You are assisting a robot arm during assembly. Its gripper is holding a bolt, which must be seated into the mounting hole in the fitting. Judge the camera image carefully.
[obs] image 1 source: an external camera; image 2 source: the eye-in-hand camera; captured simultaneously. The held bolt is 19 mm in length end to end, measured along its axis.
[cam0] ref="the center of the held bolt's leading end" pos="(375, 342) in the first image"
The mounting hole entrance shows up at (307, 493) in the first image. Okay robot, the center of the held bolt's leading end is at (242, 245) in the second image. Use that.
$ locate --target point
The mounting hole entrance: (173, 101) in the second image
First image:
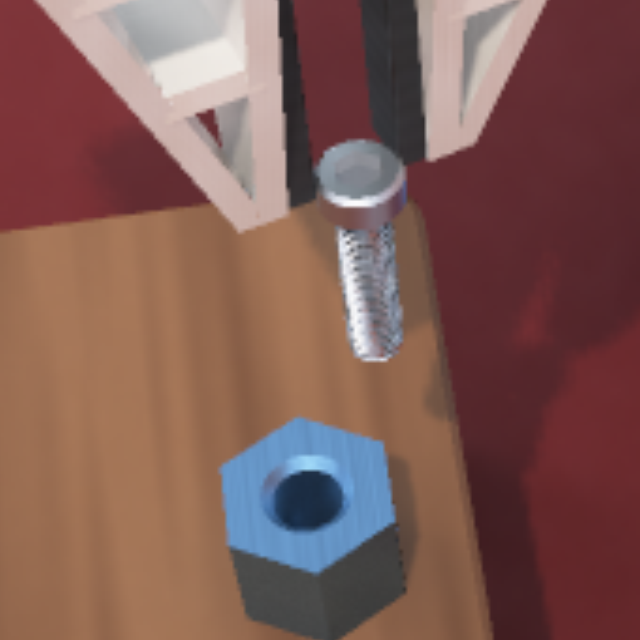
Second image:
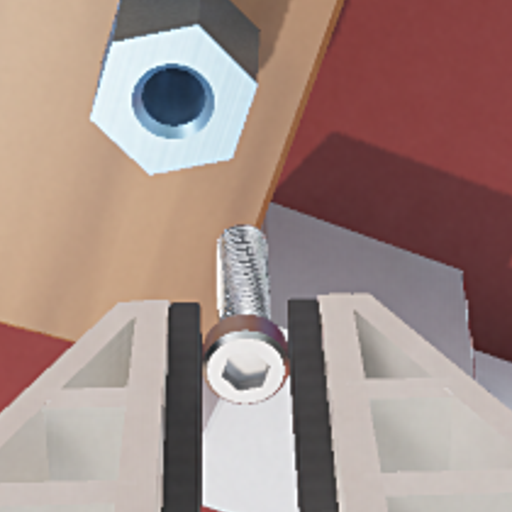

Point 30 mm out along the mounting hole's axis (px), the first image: (260, 260)
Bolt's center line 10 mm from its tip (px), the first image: (366, 252)
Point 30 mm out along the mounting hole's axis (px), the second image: (149, 285)
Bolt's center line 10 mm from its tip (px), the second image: (243, 309)
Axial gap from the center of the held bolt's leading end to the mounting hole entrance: 19 mm
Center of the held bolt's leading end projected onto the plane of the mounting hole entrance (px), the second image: (248, 130)
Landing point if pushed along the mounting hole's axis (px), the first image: (397, 487)
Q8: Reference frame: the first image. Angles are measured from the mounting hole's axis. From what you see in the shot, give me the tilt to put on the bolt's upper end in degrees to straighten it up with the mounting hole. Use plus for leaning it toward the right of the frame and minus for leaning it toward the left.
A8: -2°
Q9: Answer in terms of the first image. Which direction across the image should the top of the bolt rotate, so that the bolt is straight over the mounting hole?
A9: Left
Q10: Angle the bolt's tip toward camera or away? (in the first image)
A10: away
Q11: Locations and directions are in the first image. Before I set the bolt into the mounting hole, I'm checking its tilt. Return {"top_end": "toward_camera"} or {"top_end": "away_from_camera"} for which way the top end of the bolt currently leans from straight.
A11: {"top_end": "away_from_camera"}
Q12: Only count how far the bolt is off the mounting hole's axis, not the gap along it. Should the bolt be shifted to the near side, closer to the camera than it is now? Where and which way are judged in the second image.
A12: Yes
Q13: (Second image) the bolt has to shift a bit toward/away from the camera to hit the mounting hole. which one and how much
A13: toward, 2 mm
